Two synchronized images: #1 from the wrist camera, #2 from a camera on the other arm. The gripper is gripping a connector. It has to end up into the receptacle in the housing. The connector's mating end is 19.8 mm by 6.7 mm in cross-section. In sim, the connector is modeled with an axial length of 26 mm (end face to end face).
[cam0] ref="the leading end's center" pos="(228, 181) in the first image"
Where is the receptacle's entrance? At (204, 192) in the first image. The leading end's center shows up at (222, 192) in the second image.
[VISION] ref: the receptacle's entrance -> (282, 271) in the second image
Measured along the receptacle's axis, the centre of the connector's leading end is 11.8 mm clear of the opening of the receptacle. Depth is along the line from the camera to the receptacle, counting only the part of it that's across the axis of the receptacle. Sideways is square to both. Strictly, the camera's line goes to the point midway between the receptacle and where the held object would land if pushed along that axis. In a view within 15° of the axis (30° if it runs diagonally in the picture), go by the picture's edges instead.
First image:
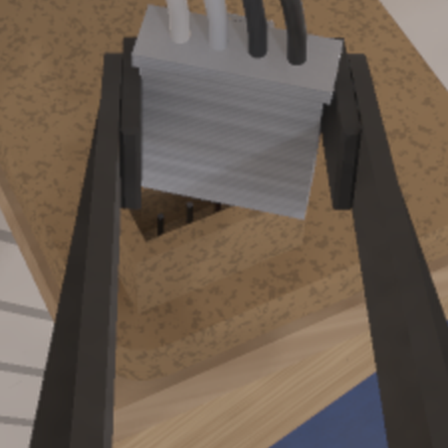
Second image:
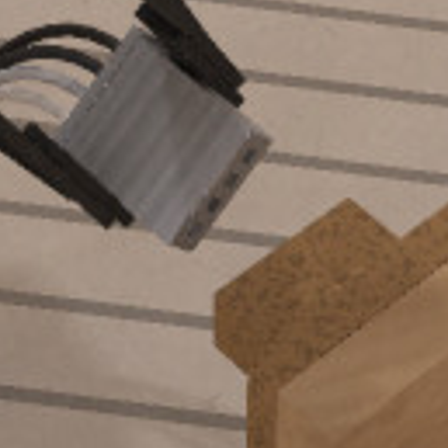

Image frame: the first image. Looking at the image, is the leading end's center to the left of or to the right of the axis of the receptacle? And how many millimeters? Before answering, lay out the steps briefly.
Leading end at (228, 181), receptacle at (204, 192)
Gap along the axis ≈ 11.8 mm
Pushed straight in, it lands at (224, 232)
Its miss has a component of 22.4 px right
Scale that way ≈ 7.74 px/mm
Offset = 22.4 / 7.74 = 2.9 mm
Answer: Right, 2.9 mm
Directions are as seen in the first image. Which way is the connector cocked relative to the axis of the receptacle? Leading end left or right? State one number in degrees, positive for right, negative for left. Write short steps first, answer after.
Leading end at (228, 181)
20 mm back along its center line: (235, 79)
If it were straight, that would be at (234, 80)
The difference has a component of 1.1 px right
At about 9.19 px/mm, that's 1.1 / 9.19 = 0.1 mm
Its rear end leans asin(0.1 / 20) = 0° that way
Answer: 0
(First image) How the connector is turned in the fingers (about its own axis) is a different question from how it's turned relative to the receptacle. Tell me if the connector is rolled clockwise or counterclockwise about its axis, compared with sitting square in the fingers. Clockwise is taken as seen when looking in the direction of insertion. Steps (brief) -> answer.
Across its leading end, its midline runs from (148, 165) to (308, 198)
Square in the fingers, that would run from (146, 181) to (309, 181)
So it's rolled about 14° clockwise
Answer: Clockwise
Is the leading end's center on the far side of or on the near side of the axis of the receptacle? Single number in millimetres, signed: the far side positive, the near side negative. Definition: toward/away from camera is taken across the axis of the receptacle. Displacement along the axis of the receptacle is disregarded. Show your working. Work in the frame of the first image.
The first image: leading end at (228, 181), receptacle at (204, 192)
The second image: leading end at (222, 192), receptacle at (282, 271)
Let g be the gap along the axis, d the offset away from the first image's camera, and s the offset to the right in the first image
s ≈ 2.9 mm
In the first image it looks 1.4 mm out along the axis: 0.55 g + 0.84 d - 0.01 s = 1.4
In the second image it looks 13.3 mm out along the axis: 0.89 g - 0.45 d + 0.01 s = 13.3
Solving: g = 11.8 mm, d = -6.1 mm
Answer: -6.1
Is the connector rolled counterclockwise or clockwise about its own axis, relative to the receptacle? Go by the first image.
Clockwise
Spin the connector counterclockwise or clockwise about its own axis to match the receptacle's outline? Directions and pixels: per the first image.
Counterclockwise
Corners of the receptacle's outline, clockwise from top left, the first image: (122, 199), (260, 146), (285, 185), (145, 241)
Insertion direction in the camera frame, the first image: [-0.01, 0.61, 0.79]
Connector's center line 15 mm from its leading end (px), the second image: (151, 132)
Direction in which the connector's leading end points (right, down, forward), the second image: [0.71, 0.57, -0.42]
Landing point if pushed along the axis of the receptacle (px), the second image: (280, 242)
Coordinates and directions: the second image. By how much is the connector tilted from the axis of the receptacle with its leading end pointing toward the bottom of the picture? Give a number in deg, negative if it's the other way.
0
